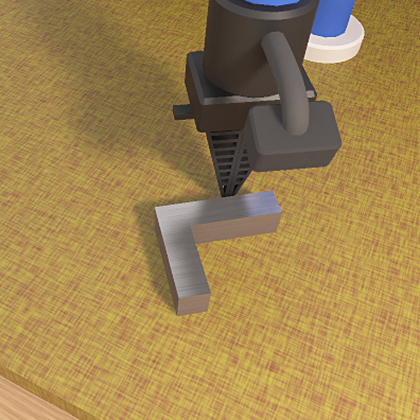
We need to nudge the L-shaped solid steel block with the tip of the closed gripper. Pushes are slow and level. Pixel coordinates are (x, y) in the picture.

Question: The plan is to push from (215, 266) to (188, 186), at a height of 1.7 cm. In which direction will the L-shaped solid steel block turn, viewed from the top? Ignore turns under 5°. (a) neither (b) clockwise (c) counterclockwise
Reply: a
